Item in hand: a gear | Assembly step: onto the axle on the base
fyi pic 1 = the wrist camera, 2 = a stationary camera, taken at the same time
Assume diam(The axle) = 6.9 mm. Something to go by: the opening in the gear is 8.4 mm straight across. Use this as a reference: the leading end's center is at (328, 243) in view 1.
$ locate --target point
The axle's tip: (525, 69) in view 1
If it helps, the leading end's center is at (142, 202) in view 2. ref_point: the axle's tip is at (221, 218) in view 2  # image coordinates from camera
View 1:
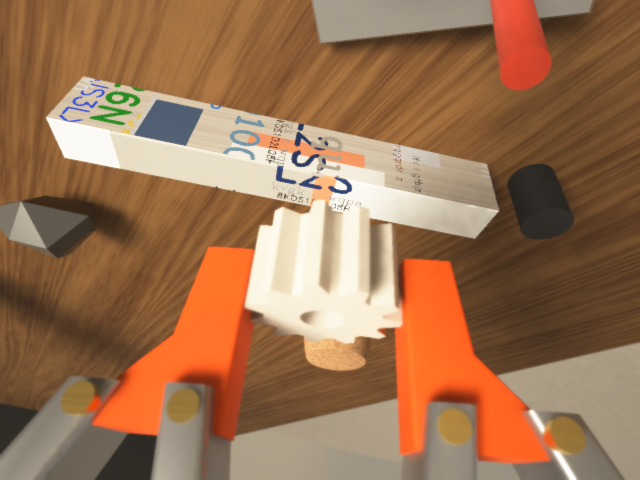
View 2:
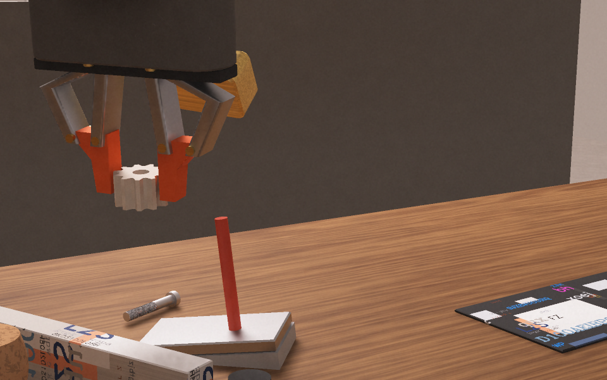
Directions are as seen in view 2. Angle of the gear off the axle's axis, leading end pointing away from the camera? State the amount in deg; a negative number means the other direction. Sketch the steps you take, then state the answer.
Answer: If it were straight, the gear would be seen about 80° from end-on
It's seen about 72° from end-on
Its tail end leans 80 - 72 = 8° nearer to the camera, so its leading end points further from the camera
Answer: +8
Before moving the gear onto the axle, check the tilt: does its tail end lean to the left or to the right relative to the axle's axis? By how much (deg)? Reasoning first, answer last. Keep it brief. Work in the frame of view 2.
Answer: Leading end at (142, 202)
10 mm back along its center line: (141, 183)
If it were straight, that would be at (139, 182)
The difference has a component of 1.7 px to the right
At about 2.01 px/mm, that's 1.7 / 2.01 = 0.8 mm
Its tail end leans asin(0.8 / 10) = 5° that way, so its leading end points to the left
Answer: 5° right
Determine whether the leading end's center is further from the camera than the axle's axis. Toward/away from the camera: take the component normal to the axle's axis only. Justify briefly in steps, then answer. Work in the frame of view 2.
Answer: View 2: leading end at (142, 202), axle at (221, 218)
View 1: leading end at (328, 243), axle at (525, 69)
Let g be the gap along the axis, d the offset away from view 2's camera, and s the offset to the right in view 2
s ≈ -38.6 mm
In view 2 it looks 12.9 mm out along the axis: 0.98 g + 0.21 d + 0.01 s = 12.9
In view 1 it looks 18.7 mm out along the axis: 0.52 g - 0.86 d + 0.03 s = 18.7
Solving: g = 16.4 mm, d = -13.2 mm
Answer: no
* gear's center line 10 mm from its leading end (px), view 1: (325, 288)
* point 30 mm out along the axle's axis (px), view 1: (556, 217)
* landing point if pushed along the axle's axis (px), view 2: (147, 233)
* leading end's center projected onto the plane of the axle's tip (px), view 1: (342, 186)
